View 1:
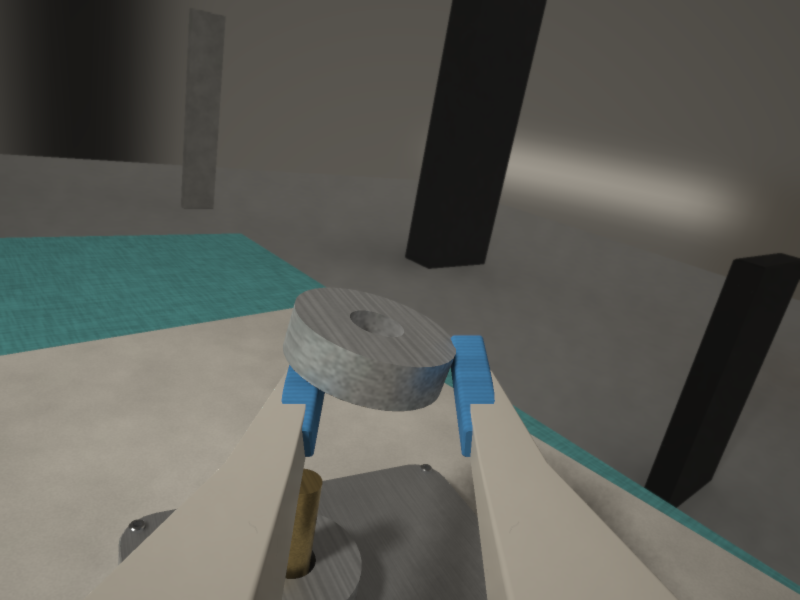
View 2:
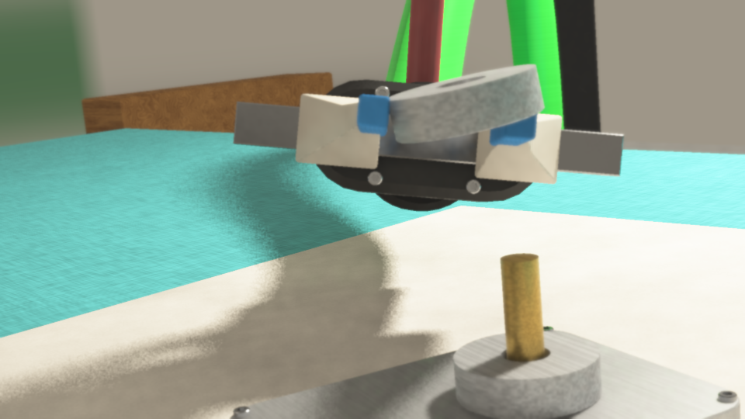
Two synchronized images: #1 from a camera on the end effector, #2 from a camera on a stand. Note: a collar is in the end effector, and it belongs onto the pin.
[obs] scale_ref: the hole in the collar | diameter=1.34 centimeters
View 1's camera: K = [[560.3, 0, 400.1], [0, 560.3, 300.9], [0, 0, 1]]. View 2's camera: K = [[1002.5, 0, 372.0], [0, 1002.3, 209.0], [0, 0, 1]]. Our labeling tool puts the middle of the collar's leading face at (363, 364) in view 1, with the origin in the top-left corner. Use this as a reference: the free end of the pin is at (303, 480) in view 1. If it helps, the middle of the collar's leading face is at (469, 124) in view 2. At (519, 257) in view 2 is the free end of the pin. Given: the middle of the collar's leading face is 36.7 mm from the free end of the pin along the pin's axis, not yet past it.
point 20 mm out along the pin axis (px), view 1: (312, 415)
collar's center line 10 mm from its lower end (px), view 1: (375, 328)
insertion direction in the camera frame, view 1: [-0.17, 0.93, 0.33]
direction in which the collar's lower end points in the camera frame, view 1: [-0.31, 0.90, 0.32]
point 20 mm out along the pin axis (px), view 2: (514, 183)
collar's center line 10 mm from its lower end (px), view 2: (461, 86)
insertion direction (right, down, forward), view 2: [0.09, 0.98, 0.18]
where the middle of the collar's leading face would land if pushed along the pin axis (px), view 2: (479, 260)
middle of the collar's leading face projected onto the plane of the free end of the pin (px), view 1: (342, 488)

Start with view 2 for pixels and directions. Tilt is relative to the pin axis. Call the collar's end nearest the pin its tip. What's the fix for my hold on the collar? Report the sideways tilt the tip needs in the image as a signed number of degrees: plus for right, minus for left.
-8°

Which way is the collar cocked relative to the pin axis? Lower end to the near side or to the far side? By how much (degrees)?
1° to the far side

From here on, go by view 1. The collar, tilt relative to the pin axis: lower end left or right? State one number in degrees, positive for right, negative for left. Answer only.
-8

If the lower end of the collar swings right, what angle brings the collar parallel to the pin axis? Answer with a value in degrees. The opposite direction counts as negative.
8
